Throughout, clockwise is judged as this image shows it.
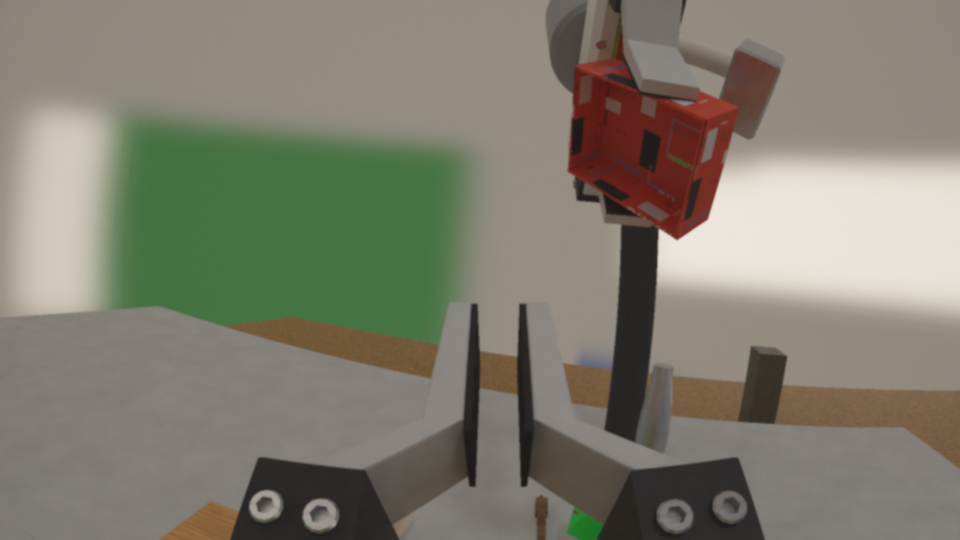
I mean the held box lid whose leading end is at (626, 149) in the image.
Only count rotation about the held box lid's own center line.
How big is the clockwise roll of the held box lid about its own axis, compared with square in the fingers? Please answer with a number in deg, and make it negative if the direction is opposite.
-9

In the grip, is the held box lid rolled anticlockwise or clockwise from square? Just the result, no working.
Anticlockwise
